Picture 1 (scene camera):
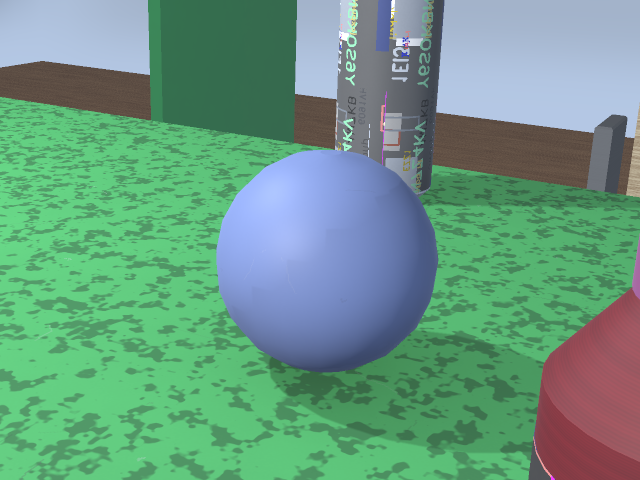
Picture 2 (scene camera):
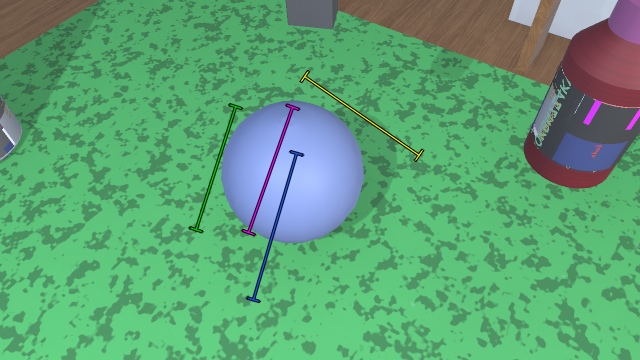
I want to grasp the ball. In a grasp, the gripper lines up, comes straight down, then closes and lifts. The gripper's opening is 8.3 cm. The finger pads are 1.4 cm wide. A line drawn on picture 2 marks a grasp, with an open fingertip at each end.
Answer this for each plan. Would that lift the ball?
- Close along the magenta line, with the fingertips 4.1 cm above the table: Yes
